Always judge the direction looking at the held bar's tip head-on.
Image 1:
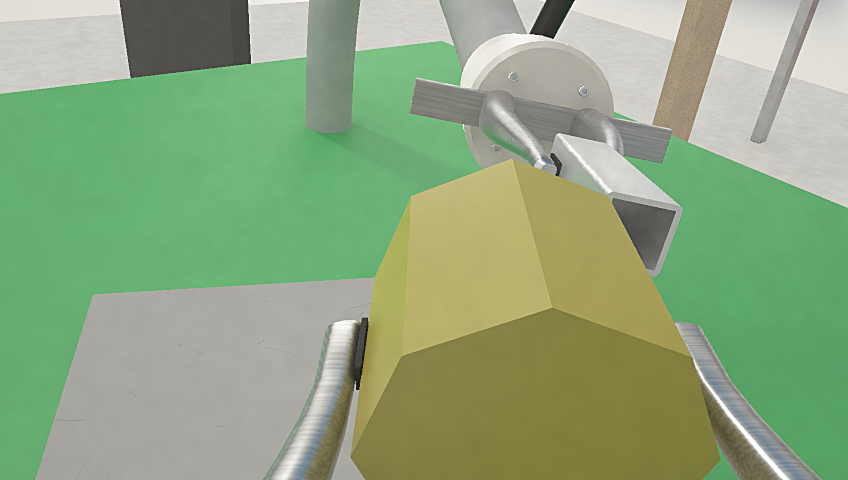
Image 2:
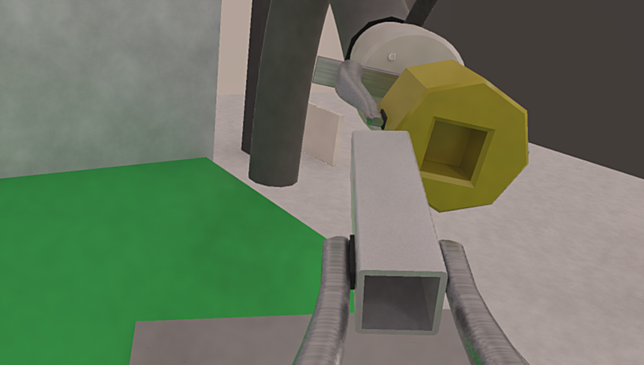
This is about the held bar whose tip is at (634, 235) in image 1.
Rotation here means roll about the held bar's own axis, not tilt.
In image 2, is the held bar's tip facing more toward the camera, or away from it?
away
